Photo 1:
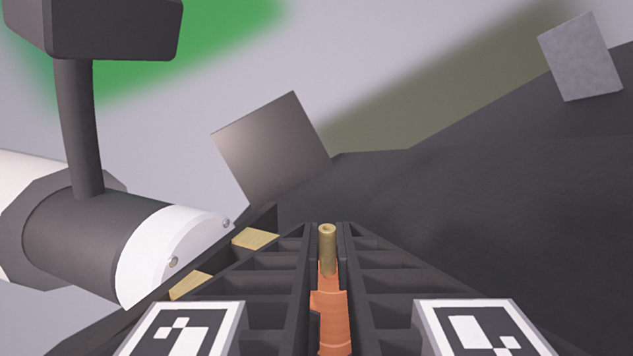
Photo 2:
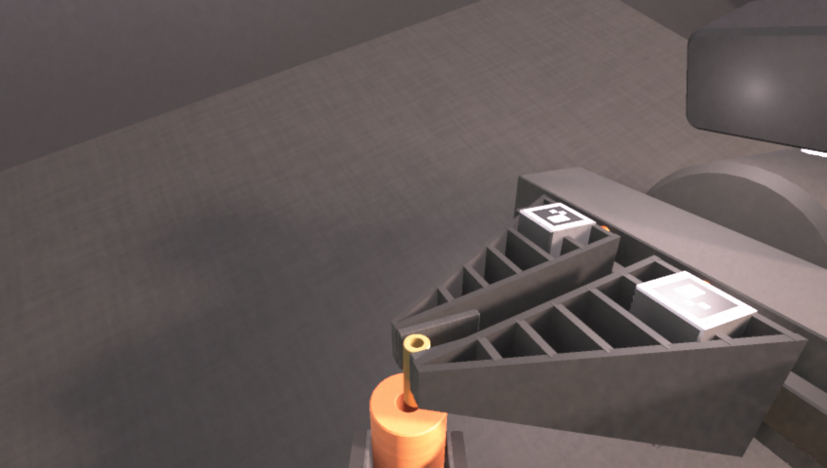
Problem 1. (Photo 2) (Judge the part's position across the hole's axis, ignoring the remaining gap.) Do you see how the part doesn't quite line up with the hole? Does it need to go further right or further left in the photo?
It needs to go further left.

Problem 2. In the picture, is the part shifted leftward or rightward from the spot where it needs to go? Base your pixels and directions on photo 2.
It's shifted rightward.

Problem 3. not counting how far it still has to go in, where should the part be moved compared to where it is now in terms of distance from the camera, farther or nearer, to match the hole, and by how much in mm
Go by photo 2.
farther, 0.9 mm

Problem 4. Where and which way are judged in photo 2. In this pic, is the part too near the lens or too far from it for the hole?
Too near

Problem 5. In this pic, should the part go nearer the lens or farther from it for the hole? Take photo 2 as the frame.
Farther
